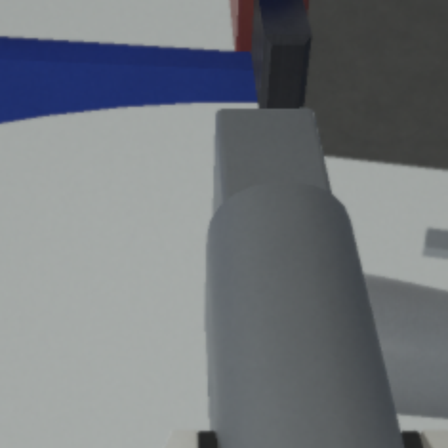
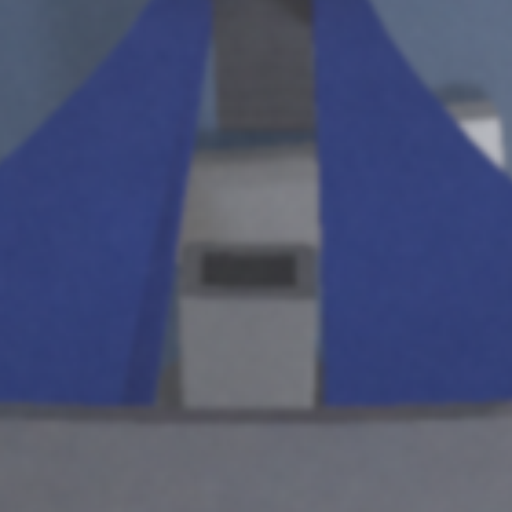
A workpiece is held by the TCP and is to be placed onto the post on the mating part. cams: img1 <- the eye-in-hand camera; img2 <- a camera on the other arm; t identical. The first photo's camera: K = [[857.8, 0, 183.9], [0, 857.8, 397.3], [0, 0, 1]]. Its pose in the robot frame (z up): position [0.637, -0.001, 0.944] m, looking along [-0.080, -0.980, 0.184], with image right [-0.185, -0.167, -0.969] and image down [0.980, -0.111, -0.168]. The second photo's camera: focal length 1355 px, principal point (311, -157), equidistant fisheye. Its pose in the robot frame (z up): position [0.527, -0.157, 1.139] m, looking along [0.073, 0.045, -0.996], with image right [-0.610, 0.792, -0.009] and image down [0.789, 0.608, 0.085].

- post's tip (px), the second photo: (266, 122)
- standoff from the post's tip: 2.1 cm
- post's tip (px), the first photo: (285, 78)
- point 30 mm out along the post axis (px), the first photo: (304, 183)
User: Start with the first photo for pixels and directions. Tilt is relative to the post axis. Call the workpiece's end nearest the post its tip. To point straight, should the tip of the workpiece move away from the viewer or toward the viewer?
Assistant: away
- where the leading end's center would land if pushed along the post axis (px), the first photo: (251, 96)
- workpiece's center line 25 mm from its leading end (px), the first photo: (275, 283)
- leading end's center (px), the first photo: (260, 168)
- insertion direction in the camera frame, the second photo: [-0.01, -0.94, -0.33]
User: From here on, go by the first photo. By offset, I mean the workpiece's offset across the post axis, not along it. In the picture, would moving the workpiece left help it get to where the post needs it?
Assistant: No
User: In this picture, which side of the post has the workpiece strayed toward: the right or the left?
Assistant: It has strayed toward the left.
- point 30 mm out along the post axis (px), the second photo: (271, 294)
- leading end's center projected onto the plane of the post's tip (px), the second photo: (243, 142)
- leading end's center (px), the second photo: (248, 270)
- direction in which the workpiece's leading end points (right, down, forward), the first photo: [-0.01, -0.75, 0.67]
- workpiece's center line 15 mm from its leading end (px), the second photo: (248, 349)
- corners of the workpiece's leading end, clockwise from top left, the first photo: (215, 107), (315, 106), (300, 222), (212, 223)
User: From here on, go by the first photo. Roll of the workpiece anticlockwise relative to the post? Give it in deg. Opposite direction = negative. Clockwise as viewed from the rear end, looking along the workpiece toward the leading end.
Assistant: 0
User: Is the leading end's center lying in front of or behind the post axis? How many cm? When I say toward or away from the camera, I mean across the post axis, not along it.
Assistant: 0.2 cm behind
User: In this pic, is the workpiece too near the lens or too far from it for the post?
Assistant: Too far
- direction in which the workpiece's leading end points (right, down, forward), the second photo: [0.02, -0.94, -0.34]
